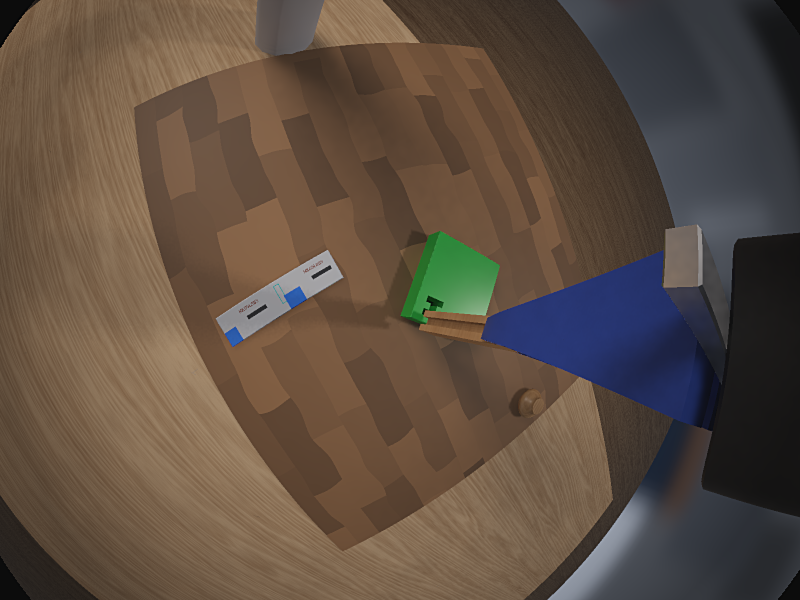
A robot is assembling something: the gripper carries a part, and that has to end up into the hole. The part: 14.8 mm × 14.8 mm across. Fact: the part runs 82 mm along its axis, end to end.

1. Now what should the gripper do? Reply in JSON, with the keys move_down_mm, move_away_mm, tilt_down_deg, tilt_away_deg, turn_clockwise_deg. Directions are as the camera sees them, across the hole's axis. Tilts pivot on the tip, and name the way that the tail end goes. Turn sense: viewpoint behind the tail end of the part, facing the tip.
{"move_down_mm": -11.7, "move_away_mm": 7.1, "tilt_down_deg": 0, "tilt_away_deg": -5, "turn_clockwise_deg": 0}

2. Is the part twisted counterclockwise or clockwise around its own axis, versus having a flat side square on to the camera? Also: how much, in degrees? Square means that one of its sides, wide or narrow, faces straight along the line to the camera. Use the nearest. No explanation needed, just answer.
12 degrees clockwise

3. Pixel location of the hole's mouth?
x=433, y=308

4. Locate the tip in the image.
x=430, y=323

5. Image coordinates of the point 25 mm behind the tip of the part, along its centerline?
x=450, y=326

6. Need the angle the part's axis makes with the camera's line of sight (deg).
33

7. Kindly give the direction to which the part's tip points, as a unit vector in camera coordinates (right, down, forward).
[-0.47, -0.02, 0.88]

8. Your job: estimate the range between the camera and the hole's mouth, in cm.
23.1 cm

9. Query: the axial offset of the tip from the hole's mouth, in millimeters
10.7

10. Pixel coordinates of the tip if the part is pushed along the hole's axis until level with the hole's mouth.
x=423, y=322
